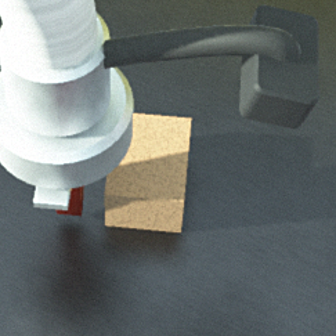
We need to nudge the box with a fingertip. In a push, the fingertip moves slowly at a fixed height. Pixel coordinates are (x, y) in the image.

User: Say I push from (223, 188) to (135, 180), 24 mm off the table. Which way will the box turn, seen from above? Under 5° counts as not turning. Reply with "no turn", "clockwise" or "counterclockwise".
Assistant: clockwise

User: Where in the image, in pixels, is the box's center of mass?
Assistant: (148, 171)

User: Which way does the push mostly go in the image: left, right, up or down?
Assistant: left
